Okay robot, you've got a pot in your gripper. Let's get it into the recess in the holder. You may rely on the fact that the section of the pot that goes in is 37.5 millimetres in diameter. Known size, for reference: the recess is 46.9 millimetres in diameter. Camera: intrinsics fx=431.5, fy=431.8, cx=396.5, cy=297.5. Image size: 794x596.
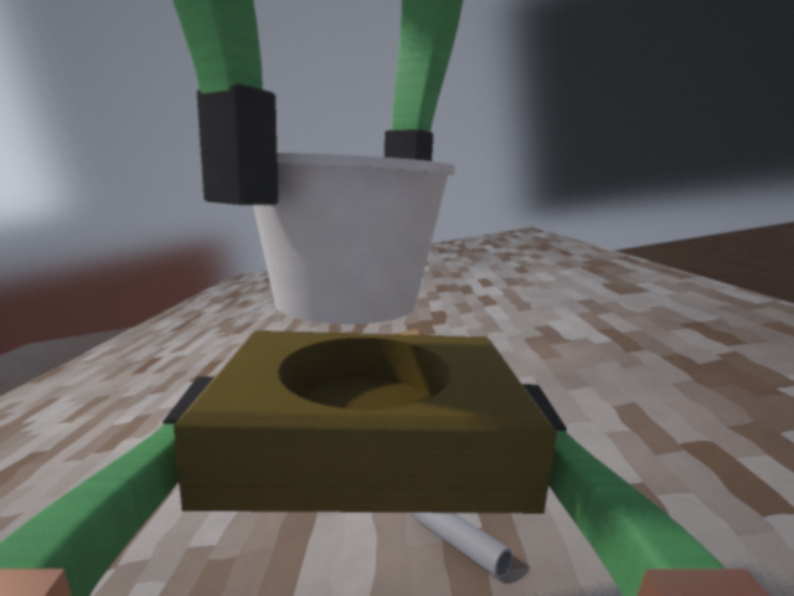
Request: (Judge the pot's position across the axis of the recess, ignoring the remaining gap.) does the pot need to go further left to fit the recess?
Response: no
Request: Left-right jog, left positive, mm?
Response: -5.7 mm
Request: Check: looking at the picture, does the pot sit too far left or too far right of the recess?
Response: Too far left
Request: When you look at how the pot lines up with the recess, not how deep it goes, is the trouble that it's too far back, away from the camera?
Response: Yes
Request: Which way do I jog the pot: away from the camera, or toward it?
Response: toward
